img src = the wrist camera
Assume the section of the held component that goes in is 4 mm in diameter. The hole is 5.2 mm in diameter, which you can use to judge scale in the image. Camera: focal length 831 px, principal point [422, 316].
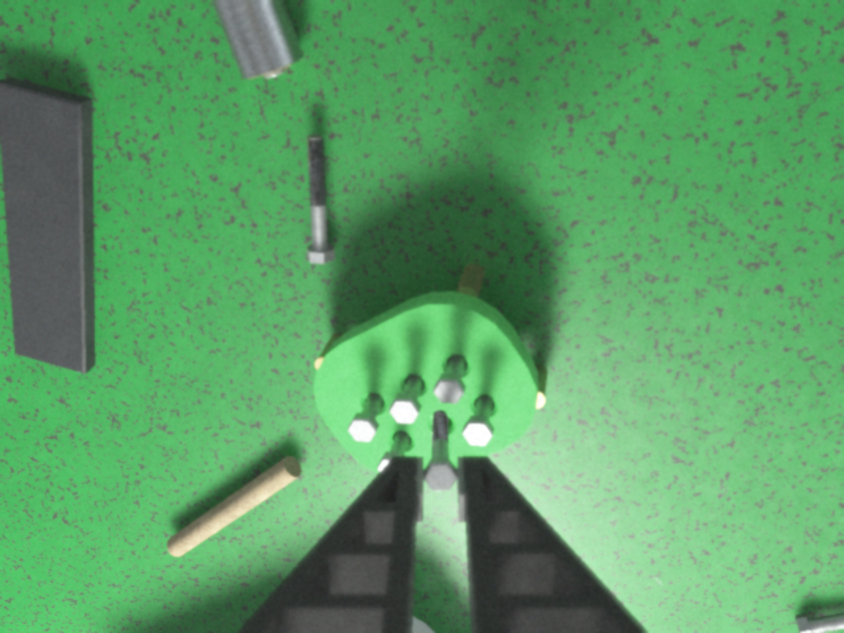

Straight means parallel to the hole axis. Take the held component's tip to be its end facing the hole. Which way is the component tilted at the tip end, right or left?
Left
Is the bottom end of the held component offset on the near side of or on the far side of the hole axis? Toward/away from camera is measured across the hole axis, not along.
Near side
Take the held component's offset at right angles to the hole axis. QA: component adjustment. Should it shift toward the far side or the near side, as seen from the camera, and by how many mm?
Far side, 3.8 mm
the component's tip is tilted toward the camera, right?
no
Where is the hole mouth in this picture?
[441, 424]
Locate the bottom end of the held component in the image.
[440, 416]
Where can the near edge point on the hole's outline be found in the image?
[444, 415]
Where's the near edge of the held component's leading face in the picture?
[442, 409]
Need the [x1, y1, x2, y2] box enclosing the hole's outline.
[431, 415, 452, 433]
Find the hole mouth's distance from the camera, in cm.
20.3 cm
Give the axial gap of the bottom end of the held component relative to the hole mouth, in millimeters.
2.5
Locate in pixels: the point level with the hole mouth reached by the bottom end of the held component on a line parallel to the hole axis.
[441, 410]
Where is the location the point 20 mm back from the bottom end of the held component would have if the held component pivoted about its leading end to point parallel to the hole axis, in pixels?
[423, 469]
